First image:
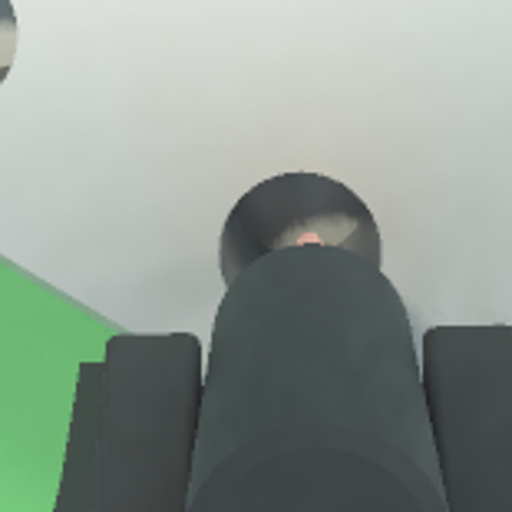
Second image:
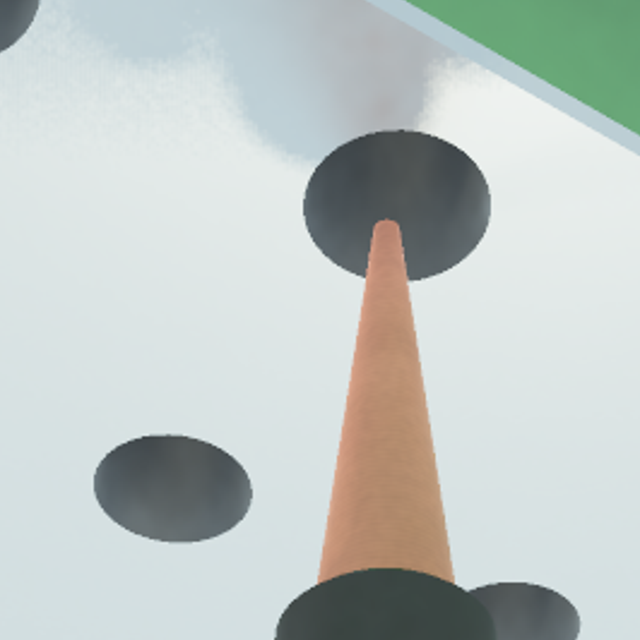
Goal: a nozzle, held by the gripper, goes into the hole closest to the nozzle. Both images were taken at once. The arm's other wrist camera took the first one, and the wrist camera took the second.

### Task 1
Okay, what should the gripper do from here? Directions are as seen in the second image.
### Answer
It's lined up and straight, so guide it straight in.
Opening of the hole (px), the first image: [300, 253]
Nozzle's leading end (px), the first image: [309, 243]
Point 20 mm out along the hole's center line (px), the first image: [300, 299]
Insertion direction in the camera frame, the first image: [-0.01, -0.08, 1.00]
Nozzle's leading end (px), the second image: [386, 230]
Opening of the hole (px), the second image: [397, 209]
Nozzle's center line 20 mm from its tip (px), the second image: [386, 427]
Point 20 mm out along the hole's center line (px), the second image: [397, 406]
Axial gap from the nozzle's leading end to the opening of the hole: 1 mm
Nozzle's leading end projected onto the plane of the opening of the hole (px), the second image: [386, 220]
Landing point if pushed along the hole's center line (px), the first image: [309, 241]
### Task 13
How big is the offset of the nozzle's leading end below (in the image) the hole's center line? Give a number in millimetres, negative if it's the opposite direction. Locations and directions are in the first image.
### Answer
-1
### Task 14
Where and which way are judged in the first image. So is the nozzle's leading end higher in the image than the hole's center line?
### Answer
Yes
